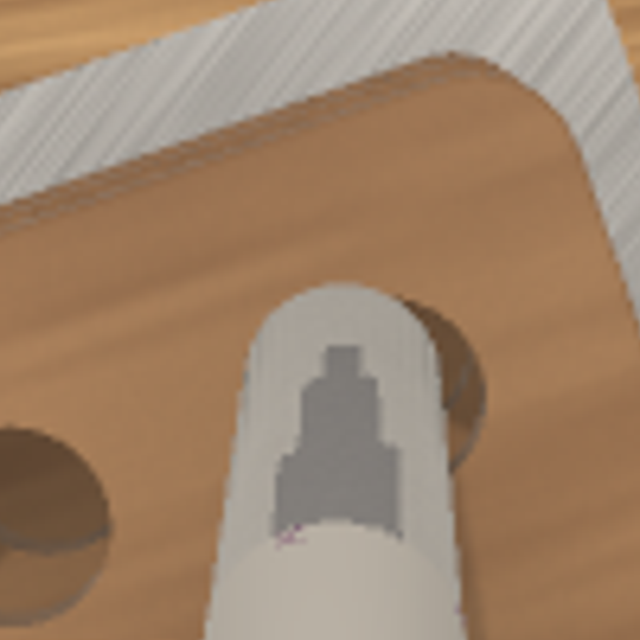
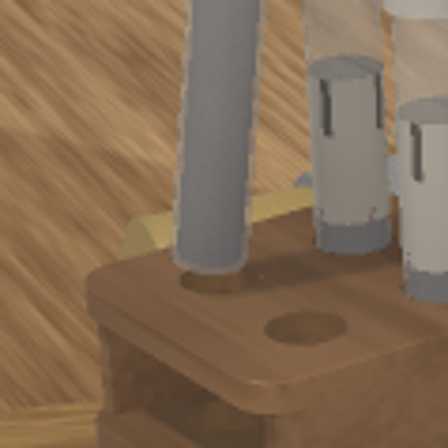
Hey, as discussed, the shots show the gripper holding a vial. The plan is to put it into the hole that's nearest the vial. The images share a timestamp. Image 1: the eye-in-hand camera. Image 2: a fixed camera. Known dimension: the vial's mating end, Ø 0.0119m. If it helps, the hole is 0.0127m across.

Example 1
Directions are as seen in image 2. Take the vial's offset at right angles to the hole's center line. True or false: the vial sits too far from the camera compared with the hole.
False

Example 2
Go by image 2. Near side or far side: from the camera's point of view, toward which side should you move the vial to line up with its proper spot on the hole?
Far side

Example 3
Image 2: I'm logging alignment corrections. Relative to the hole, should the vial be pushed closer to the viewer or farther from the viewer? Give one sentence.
It should be pushed farther from the viewer.

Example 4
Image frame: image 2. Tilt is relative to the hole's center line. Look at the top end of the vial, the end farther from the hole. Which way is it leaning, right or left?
Right

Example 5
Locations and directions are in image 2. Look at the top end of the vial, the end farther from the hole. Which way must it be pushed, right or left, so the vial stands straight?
Left

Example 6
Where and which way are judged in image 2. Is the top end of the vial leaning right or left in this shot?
Right.

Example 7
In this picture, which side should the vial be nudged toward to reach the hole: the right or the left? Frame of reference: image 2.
It should be nudged toward the right.

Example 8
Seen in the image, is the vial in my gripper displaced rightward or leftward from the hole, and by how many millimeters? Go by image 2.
Leftward, 1.5 mm
